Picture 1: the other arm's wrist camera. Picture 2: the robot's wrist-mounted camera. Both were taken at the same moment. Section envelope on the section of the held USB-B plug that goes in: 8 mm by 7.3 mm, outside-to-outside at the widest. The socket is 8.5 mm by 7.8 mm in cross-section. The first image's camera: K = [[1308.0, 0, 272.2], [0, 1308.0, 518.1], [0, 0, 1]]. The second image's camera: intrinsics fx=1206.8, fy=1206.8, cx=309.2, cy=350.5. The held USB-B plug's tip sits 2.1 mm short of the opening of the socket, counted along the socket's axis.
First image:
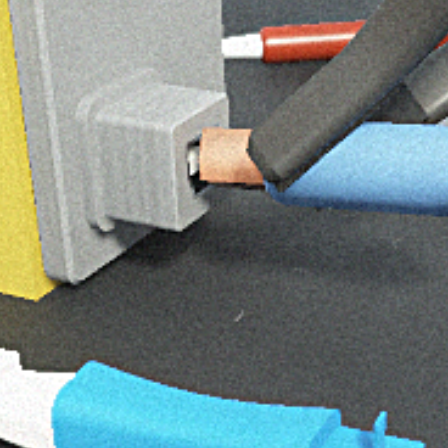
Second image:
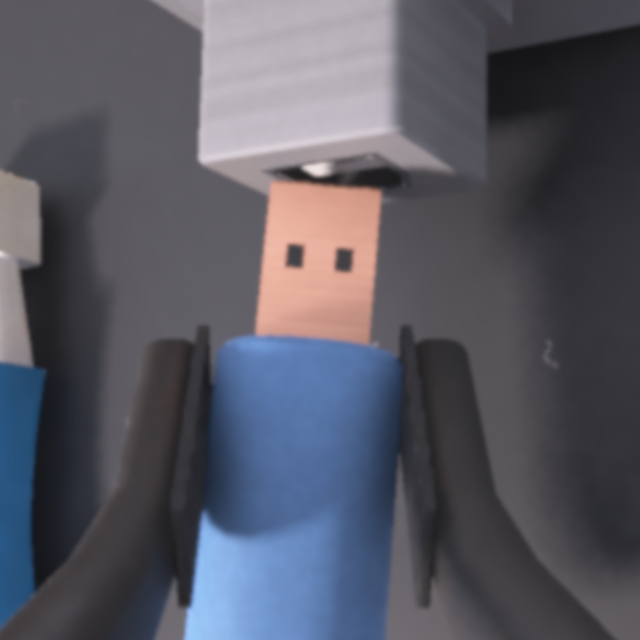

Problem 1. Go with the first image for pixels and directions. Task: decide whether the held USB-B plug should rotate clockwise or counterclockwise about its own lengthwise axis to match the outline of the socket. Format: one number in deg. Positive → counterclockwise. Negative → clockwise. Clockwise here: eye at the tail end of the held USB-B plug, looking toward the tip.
+30.5
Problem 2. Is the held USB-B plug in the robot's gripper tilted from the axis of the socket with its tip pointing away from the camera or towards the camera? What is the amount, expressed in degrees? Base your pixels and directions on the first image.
3.1 degrees away
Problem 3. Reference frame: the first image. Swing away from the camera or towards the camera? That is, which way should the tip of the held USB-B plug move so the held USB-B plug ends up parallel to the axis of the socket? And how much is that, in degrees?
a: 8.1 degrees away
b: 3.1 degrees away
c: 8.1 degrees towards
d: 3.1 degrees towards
d
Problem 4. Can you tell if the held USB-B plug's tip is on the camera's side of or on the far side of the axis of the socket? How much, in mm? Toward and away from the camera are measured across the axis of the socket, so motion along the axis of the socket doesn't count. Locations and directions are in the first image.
1.4 mm to the camera's side
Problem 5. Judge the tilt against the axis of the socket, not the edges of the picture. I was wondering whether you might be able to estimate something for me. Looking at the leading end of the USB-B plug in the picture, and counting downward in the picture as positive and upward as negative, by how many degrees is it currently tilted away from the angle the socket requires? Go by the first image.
+5.3°
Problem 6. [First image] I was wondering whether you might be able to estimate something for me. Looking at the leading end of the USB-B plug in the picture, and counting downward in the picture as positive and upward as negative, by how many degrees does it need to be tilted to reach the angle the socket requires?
-5.3°
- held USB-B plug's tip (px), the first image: [212, 158]
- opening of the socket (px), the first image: [203, 162]
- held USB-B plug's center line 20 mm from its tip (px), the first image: [333, 165]
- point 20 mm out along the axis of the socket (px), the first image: [324, 183]
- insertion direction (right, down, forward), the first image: [-0.89, -0.25, 0.38]
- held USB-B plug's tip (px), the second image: [325, 201]
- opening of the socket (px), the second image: [345, 176]
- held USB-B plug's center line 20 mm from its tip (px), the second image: [301, 463]
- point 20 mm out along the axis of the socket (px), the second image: [340, 439]
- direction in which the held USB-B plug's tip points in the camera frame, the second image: [0.09, -0.97, 0.23]
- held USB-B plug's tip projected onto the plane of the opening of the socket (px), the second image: [326, 174]
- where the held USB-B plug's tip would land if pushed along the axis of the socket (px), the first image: [200, 156]
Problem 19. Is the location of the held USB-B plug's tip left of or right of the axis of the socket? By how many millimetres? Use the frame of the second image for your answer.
1.5 mm left
